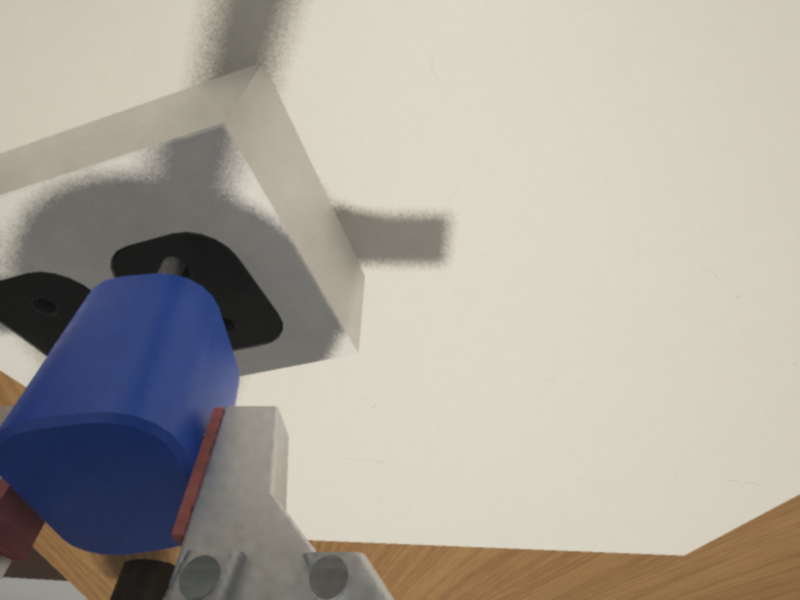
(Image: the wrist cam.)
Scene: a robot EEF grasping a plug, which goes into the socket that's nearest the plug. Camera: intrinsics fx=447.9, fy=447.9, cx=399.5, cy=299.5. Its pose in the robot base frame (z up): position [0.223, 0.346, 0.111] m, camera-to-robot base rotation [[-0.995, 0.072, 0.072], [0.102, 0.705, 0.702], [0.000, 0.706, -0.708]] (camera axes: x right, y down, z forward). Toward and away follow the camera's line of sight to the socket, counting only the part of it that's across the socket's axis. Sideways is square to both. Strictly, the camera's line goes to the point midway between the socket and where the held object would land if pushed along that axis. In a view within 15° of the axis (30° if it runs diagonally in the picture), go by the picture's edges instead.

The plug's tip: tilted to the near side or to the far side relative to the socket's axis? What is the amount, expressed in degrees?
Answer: Far side, 11 degrees

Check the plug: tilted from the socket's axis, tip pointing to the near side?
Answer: No

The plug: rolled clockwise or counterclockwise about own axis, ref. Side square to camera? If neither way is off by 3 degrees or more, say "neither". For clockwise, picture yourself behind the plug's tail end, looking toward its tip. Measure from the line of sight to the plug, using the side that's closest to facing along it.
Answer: Counterclockwise

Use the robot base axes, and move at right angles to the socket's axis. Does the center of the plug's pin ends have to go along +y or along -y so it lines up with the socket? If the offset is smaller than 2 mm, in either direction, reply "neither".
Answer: +y

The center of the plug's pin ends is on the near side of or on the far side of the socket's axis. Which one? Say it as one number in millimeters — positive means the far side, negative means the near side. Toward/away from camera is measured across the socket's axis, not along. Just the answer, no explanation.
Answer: -5.1

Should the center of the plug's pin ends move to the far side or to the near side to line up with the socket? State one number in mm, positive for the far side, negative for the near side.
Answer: 5.1

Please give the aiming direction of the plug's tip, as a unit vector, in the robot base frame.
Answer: [0.17, 0.12, -0.98]

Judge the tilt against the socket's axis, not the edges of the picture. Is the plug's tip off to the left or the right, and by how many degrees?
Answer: The left, 3°

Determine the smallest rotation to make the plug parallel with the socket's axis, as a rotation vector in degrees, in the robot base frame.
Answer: [-7, 10, 0]

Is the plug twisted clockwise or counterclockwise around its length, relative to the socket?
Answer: Clockwise

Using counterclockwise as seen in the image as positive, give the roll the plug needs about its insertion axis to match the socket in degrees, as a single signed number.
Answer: 17
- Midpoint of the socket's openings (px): (202, 300)
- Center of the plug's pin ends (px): (187, 299)
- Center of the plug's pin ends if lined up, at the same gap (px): (195, 317)
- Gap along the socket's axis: 5.5 mm
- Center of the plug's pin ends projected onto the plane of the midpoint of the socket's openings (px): (195, 282)
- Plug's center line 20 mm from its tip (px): (164, 360)
